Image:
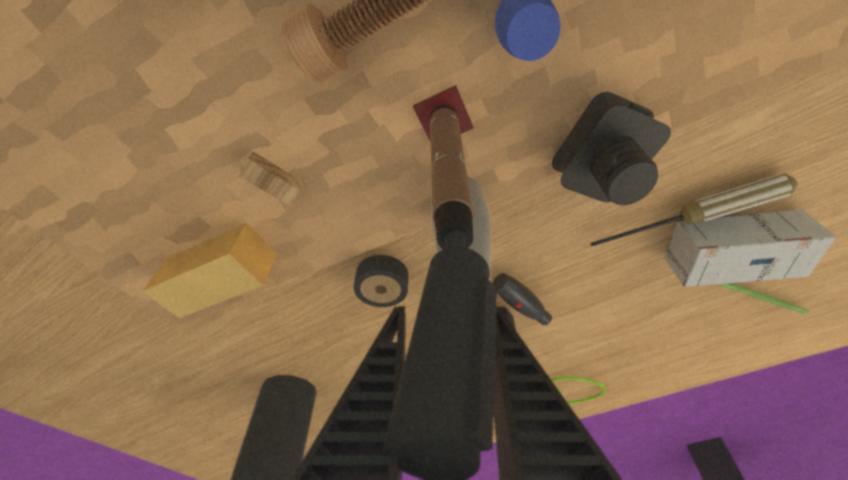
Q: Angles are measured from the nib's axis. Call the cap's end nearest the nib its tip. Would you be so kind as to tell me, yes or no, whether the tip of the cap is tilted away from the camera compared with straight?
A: Yes
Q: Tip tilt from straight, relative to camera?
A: 6.7° away from the camera.
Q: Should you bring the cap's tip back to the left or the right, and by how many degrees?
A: The left, 8.8°
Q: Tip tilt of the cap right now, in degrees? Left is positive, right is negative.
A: -8.8°
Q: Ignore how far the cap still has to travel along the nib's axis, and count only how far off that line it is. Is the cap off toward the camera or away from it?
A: toward
